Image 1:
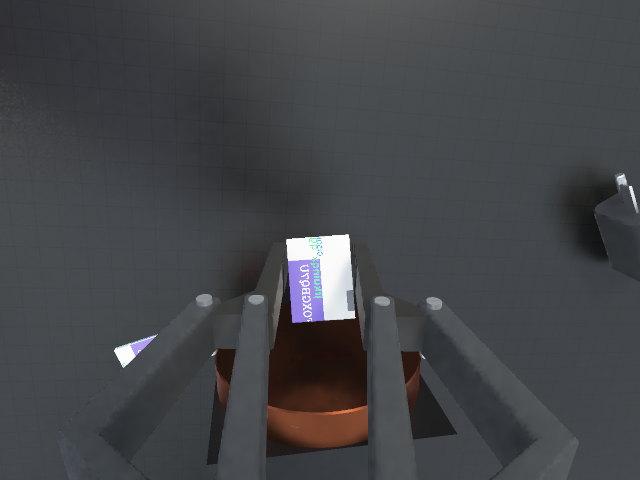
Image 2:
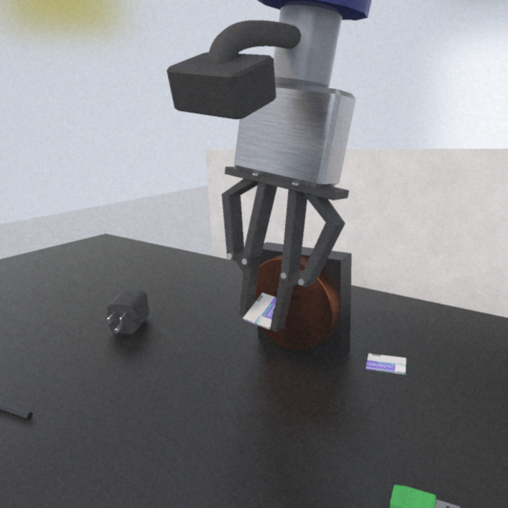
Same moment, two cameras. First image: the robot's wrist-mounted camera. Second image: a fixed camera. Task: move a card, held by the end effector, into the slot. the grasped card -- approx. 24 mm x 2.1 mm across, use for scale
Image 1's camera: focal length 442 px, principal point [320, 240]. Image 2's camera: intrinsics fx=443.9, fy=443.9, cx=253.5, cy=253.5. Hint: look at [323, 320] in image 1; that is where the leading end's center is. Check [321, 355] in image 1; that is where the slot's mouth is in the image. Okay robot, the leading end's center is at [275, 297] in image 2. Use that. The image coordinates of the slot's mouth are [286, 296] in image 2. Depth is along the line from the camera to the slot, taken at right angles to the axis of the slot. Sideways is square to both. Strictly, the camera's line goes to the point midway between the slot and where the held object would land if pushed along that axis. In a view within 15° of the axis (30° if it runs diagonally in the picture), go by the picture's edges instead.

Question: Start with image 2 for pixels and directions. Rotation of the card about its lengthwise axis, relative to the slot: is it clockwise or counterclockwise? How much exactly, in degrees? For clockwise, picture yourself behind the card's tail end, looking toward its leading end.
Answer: clockwise, 9 degrees
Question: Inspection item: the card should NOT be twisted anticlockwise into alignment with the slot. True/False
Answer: False
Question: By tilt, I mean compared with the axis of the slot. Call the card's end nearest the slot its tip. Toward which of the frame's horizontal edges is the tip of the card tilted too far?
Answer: Toward the top edge
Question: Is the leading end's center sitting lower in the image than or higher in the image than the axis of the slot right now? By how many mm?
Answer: higher, 4 mm
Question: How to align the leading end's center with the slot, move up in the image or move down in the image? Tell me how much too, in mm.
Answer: down, 4 mm
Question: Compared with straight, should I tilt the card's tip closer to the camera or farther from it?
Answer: Farther from the camera.
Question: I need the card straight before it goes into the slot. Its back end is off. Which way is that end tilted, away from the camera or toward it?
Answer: Away from the camera.
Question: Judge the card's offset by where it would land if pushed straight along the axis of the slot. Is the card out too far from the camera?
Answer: No
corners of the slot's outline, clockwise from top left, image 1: [289, 355], [351, 350], [354, 355], [290, 361]
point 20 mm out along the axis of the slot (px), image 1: [321, 311]
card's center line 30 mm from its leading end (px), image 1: [318, 242]
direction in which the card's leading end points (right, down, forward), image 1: [0.07, 1.00, -0.04]
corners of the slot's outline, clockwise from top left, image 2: [274, 291], [299, 296], [299, 301], [274, 295]
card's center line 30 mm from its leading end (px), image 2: [257, 322]
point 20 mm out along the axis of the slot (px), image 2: [274, 304]
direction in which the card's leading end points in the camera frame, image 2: [0.50, -0.58, 0.64]
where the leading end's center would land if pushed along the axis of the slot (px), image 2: [286, 290]
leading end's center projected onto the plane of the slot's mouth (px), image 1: [323, 363]
